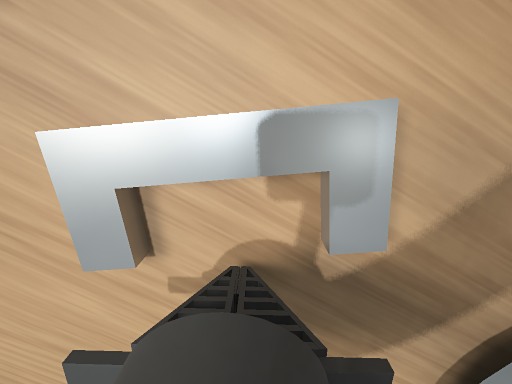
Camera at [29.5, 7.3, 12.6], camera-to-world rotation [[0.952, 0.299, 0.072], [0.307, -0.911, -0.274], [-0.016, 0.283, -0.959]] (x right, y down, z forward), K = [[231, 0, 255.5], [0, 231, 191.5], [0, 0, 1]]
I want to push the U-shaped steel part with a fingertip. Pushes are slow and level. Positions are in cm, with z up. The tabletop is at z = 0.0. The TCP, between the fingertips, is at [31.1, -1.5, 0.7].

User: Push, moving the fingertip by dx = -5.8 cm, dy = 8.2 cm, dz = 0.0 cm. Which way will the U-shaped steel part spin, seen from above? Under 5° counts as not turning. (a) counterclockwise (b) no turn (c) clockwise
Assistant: c
